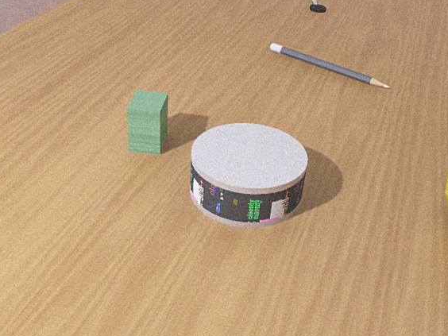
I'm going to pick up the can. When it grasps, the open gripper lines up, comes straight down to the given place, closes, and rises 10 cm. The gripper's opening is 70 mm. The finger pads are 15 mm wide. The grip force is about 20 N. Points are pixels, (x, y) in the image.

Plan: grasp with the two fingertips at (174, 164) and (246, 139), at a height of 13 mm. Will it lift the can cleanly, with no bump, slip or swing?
No.
